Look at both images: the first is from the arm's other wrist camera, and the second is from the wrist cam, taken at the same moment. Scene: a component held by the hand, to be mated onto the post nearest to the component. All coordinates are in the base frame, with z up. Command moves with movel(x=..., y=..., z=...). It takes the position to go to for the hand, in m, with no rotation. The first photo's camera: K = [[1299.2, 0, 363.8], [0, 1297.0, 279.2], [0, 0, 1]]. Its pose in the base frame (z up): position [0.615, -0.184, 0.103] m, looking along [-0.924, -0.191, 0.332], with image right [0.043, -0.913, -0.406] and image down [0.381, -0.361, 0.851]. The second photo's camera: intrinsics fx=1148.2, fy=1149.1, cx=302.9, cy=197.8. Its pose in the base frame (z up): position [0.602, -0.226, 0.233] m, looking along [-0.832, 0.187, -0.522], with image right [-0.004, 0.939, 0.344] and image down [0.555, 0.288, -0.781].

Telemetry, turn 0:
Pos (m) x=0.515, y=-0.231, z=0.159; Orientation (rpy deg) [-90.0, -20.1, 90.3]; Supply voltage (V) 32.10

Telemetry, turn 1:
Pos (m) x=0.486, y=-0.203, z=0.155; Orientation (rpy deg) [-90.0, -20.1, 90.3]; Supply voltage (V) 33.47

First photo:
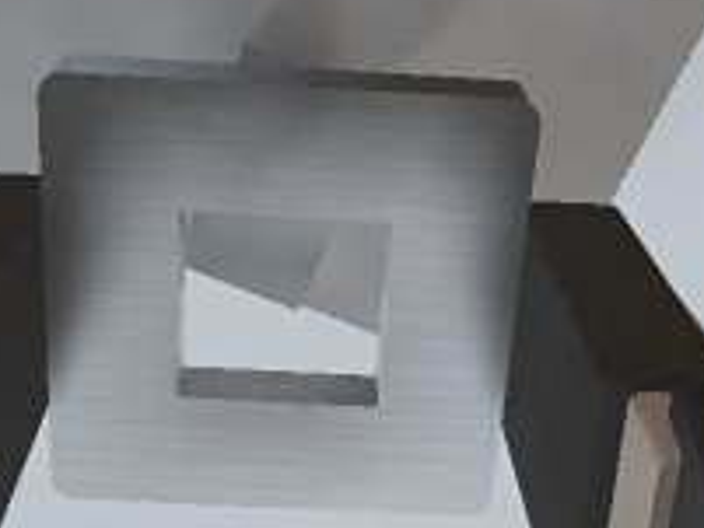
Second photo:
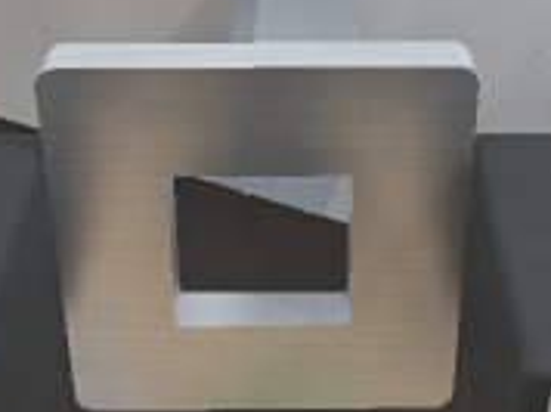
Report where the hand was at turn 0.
x=0.515, y=-0.231, z=0.159

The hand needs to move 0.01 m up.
movel(x=0.486, y=-0.203, z=0.165)

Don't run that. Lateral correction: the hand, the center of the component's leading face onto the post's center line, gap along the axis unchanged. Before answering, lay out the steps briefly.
Now at x=0.486, y=-0.203, z=0.155
Move by x=0.000, y=0.003, z=0.001
x: 0.486 + 0.000 = 0.486
y: -0.203 + 0.003 = -0.200
z: 0.155 + 0.001 = 0.156
=> movel(x=0.486, y=-0.200, z=0.156)
